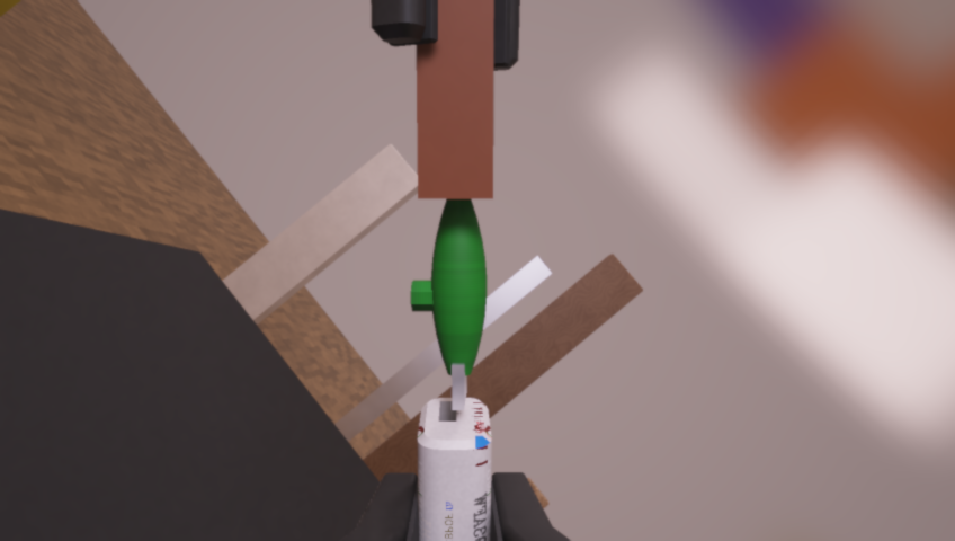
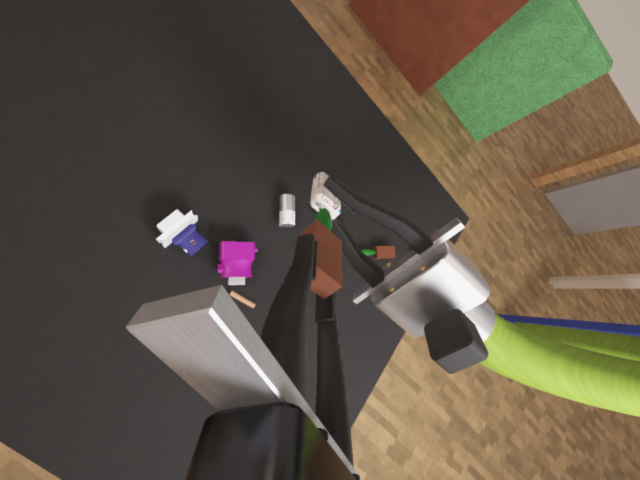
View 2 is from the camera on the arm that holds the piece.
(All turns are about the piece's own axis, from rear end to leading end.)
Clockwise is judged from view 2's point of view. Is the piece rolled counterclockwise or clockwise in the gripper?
counterclockwise
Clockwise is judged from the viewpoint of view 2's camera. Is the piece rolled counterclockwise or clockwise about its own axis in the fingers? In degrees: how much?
28° counterclockwise
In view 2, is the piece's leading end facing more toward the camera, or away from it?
away
